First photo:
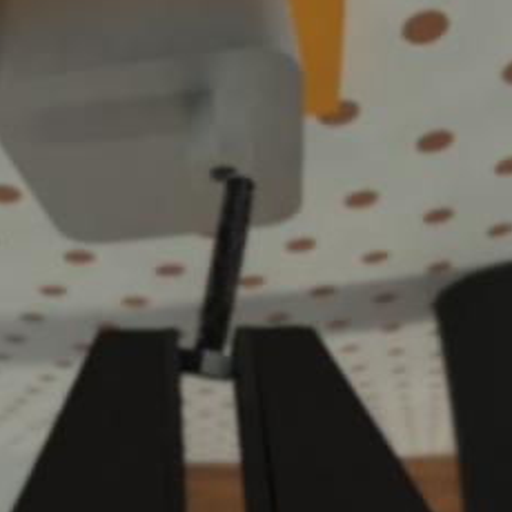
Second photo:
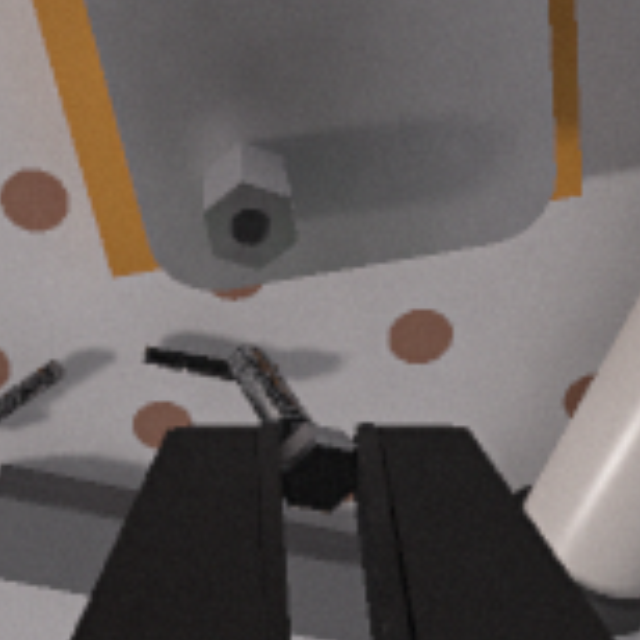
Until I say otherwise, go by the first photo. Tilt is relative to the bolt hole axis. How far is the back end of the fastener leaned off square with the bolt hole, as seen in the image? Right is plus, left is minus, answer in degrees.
-15°

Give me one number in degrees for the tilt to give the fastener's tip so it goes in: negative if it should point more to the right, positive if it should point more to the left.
+15°

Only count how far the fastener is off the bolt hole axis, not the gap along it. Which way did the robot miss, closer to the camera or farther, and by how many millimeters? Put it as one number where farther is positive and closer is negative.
-11.2 mm

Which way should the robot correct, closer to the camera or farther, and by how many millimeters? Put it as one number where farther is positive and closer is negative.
+11.2 mm

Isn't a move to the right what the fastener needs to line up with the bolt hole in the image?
No

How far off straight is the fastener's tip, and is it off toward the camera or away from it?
9°, toward the camera

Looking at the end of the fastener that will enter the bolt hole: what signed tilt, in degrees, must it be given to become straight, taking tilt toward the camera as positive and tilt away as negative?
-9°

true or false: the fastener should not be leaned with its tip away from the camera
false
